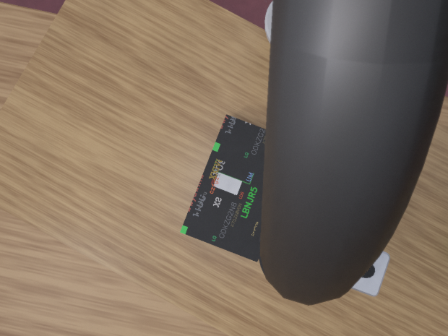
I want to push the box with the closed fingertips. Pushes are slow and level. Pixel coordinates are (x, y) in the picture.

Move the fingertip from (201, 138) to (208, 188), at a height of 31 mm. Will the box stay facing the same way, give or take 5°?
No.
